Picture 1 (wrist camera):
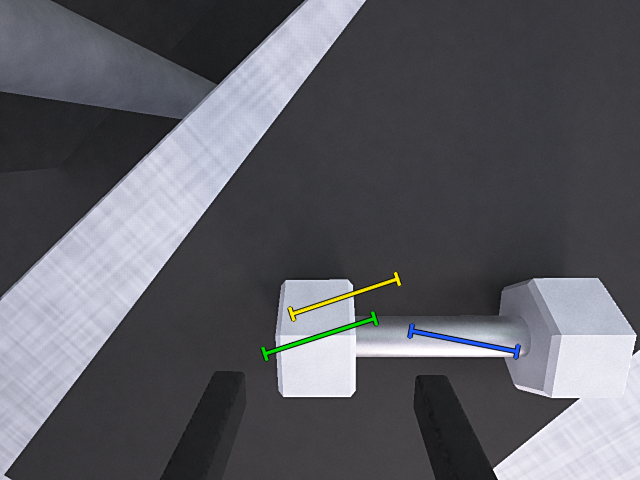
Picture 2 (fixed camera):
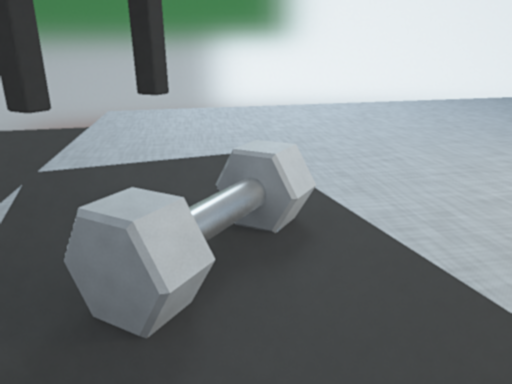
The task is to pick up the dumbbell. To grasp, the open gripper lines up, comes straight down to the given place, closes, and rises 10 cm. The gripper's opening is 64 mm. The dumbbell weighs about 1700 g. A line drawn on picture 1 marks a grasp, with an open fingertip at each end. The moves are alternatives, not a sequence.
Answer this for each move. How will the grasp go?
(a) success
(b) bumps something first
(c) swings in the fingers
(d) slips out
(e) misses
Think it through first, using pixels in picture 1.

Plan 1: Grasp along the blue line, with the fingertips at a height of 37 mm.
Open fingertips: (411, 330) and (517, 351)
Way in: a finger hits the dumbbell at (556, 393).
Answer: b

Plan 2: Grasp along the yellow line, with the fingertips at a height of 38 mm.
Open fingertips: (291, 314) and (397, 279)
Way in: a finger hits the dumbbell at (281, 350).
Answer: b
